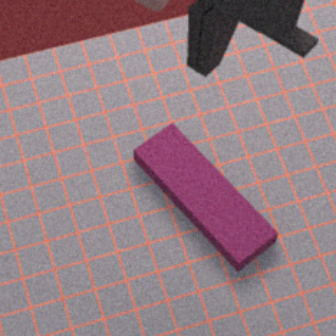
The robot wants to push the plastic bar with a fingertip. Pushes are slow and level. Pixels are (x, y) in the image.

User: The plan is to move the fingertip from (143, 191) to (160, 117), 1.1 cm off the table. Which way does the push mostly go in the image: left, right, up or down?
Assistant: up

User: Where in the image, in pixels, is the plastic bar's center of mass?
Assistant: (204, 195)

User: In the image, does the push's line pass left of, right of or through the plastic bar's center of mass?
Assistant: Left of it

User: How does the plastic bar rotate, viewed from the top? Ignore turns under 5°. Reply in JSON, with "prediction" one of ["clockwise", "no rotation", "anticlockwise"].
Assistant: {"prediction": "clockwise"}
